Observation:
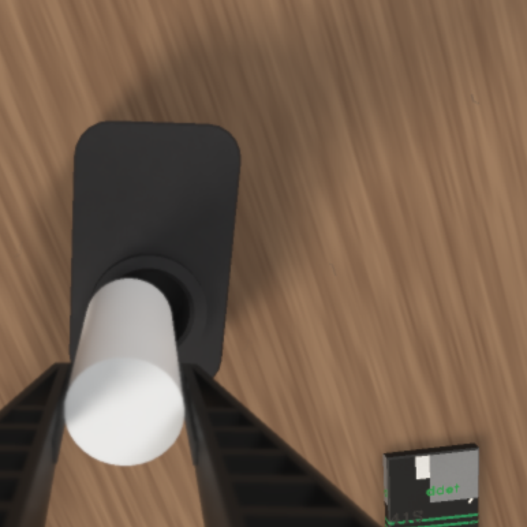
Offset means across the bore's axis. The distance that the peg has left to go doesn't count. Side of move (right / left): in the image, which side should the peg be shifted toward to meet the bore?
Right
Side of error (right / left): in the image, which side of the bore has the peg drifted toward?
Left
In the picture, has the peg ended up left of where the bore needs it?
Yes
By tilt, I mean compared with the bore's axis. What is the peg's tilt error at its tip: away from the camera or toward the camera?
The tip is off by 2° toward the camera.
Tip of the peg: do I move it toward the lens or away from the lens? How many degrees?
Away from the lens, 2°
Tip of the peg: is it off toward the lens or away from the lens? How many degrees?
Toward the lens, 2°
